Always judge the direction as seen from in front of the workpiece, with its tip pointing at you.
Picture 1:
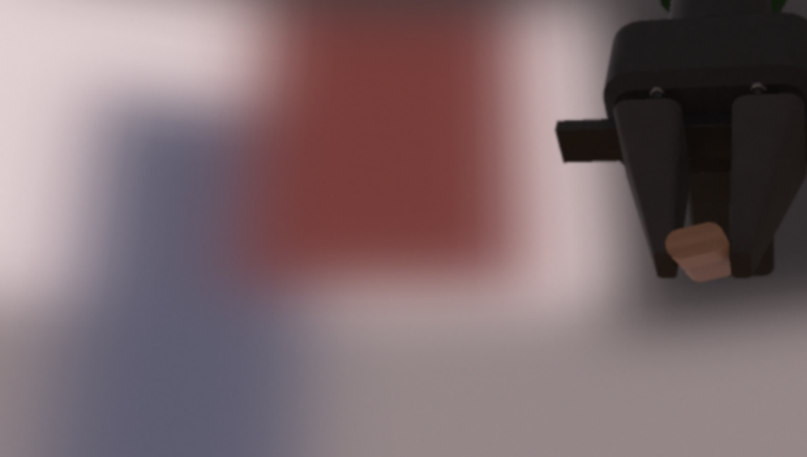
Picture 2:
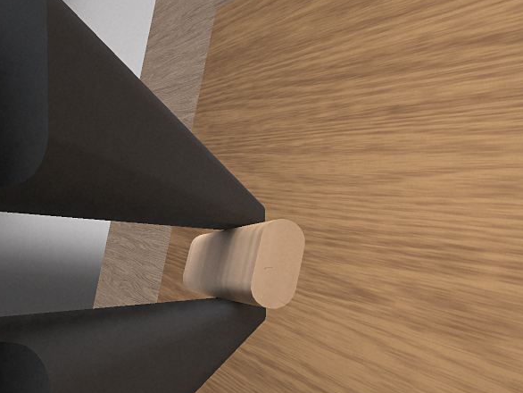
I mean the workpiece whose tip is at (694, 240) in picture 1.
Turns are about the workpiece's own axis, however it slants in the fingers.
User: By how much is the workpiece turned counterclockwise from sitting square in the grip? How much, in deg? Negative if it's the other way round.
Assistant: 13
